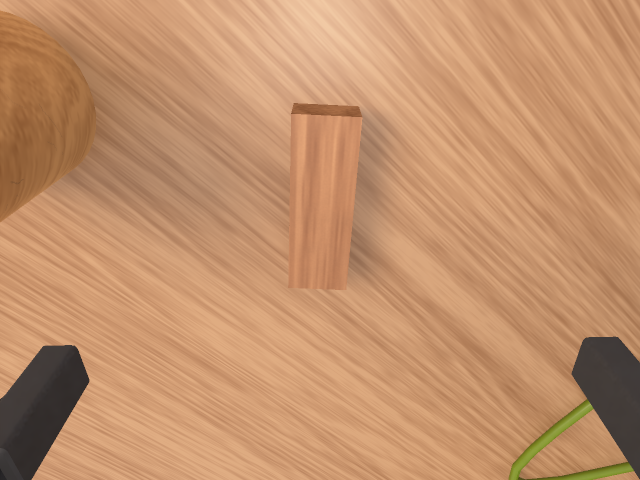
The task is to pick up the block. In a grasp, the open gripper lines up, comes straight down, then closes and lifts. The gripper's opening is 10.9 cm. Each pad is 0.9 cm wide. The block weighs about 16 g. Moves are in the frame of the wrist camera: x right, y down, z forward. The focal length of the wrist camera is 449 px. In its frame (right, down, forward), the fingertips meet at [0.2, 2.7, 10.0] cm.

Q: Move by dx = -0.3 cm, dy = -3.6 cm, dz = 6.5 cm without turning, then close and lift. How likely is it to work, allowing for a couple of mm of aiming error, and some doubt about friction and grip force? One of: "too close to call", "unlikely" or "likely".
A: too close to call
